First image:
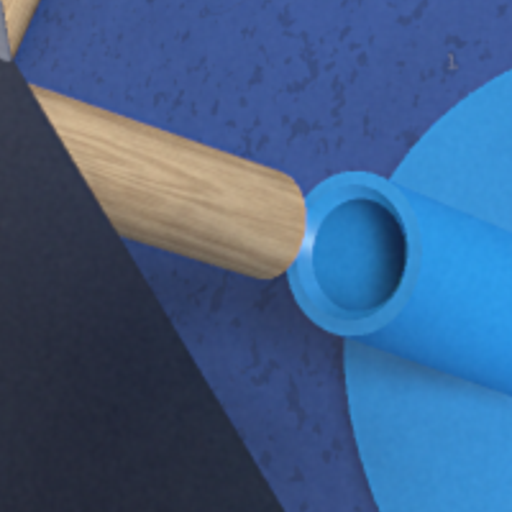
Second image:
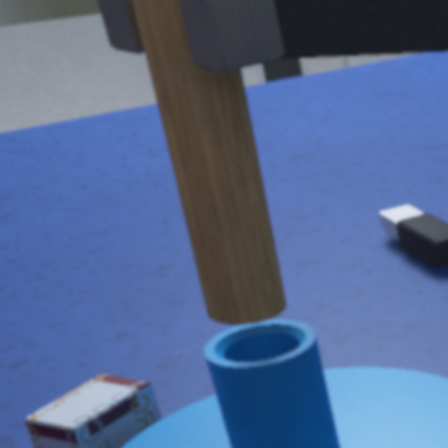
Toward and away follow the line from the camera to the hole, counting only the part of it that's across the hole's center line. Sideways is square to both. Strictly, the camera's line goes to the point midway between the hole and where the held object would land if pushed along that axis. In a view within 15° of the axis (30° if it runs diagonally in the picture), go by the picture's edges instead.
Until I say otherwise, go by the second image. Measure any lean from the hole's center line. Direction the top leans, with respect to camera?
Toward the camera.

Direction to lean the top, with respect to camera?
Away from the camera.

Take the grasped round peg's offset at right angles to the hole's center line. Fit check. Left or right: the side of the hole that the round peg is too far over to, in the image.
Left

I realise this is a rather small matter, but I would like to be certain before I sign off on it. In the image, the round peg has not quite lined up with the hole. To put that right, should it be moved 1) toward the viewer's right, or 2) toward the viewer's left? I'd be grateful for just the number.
1

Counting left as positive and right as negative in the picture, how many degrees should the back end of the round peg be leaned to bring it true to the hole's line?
2°

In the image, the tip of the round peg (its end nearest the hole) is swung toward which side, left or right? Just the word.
left

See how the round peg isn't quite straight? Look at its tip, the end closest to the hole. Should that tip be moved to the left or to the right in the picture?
Right

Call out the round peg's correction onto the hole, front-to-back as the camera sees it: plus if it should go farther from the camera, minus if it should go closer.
+6 mm
